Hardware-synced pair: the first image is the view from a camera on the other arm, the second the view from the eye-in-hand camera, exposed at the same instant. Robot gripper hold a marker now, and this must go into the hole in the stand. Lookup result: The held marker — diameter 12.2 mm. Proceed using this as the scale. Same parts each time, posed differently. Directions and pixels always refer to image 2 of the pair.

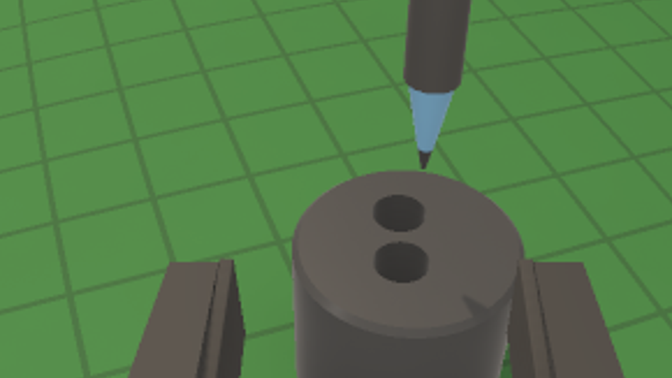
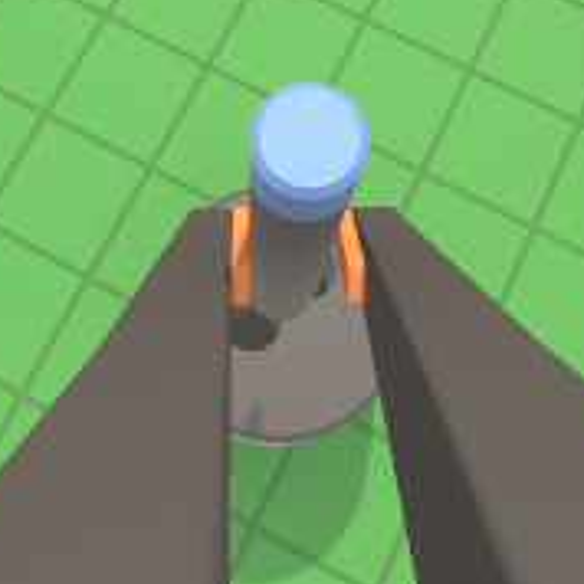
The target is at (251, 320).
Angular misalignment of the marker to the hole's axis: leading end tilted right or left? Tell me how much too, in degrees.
0°

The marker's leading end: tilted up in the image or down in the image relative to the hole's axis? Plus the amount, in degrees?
0°

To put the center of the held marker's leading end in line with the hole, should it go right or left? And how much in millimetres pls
left, 5 mm

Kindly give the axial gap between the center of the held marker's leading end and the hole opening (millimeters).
26 mm

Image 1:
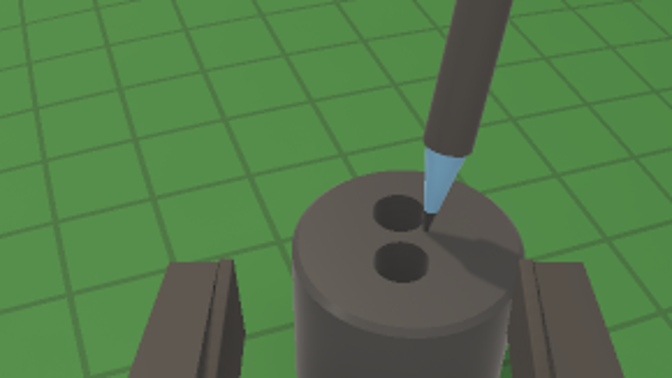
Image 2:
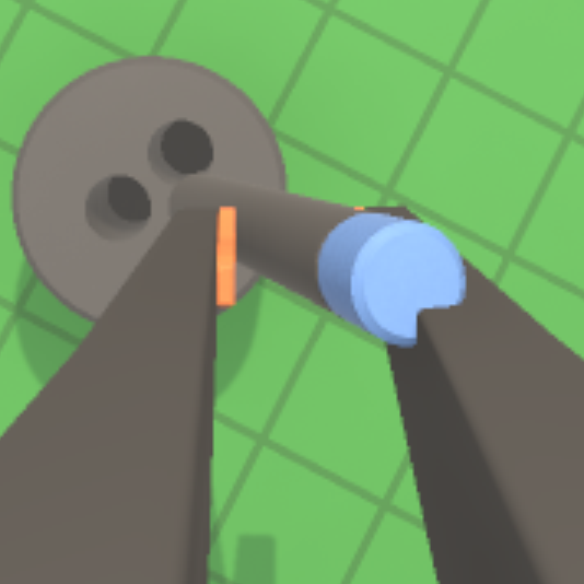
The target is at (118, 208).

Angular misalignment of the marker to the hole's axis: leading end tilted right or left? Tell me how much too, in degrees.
left, 14°

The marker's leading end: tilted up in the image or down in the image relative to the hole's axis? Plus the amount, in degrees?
down, 1°

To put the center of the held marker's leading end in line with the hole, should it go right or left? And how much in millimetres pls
left, 12 mm

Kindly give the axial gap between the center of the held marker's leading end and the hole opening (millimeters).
0 mm
